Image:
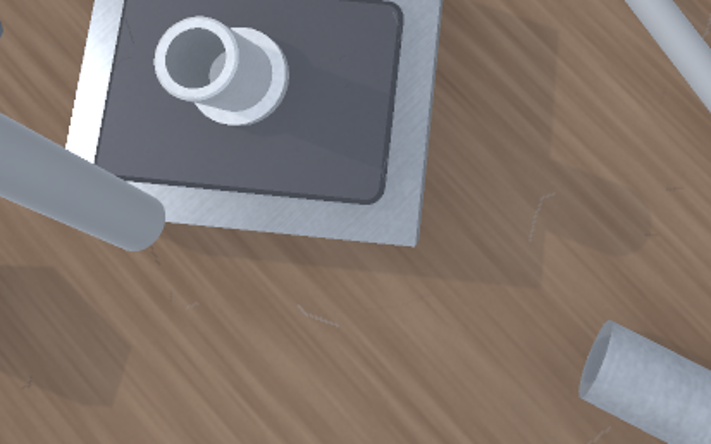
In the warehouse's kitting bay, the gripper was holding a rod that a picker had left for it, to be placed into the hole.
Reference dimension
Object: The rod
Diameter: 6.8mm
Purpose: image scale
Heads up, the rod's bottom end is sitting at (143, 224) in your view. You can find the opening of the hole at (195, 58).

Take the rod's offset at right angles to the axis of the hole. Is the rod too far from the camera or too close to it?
Too far from the camera, by 2.2 mm.
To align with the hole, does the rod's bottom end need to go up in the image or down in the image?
up
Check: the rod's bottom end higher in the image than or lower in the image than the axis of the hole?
lower
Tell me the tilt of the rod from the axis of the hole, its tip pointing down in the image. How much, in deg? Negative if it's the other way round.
15
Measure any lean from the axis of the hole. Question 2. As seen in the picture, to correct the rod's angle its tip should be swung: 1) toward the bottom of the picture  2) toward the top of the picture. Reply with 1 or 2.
2
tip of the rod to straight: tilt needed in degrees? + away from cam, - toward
+14°
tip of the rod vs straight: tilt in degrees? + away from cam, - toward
-14°
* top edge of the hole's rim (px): (200, 27)
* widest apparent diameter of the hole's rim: 63 px
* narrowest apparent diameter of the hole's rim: 58 px
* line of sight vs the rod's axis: 33°
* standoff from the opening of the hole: 2.6 mm
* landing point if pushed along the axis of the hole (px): (149, 223)
